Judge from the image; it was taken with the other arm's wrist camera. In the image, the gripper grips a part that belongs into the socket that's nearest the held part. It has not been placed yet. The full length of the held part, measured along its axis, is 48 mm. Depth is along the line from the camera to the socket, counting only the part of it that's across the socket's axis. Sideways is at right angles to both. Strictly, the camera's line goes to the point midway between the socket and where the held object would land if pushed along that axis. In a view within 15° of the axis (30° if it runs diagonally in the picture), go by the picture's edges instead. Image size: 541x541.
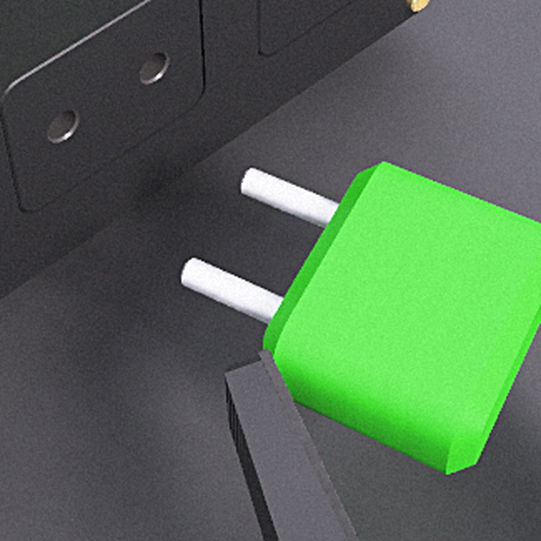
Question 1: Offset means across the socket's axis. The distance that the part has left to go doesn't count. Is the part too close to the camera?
No.

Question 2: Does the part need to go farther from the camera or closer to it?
Closer to the camera, by 2 mm.

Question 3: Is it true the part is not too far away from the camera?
No

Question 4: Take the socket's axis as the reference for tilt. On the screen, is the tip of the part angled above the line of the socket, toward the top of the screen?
No

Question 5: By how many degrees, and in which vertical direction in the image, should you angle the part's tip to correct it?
18° up

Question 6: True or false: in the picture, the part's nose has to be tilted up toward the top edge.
True

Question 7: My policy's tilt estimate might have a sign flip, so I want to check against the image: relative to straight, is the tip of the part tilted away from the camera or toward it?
The tip is tilted toward the camera.

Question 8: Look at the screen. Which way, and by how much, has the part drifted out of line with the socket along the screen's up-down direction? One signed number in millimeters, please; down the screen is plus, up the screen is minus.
+4 mm

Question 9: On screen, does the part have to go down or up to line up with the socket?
Up
